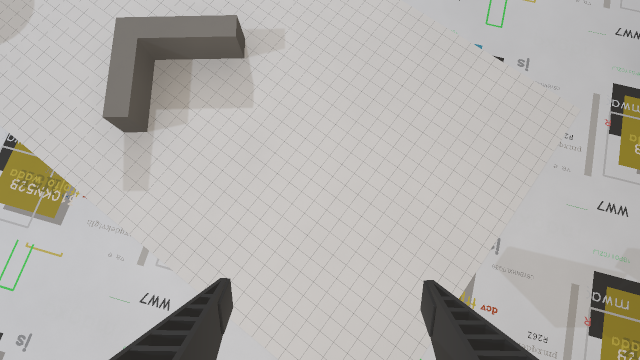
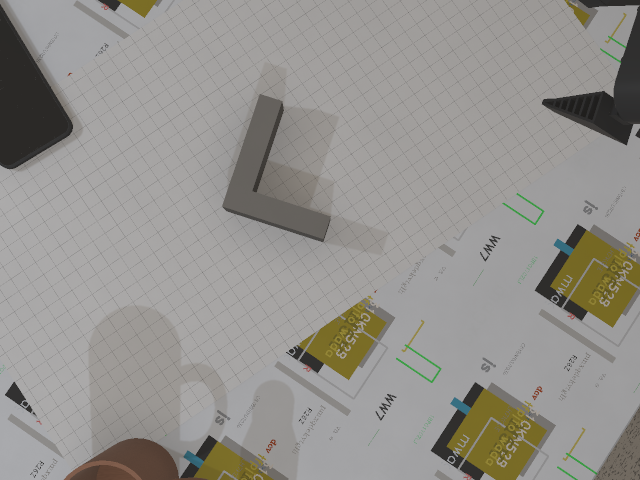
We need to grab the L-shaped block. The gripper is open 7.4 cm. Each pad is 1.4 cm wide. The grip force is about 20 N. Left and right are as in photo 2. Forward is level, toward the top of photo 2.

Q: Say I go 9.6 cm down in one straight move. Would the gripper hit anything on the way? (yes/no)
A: no
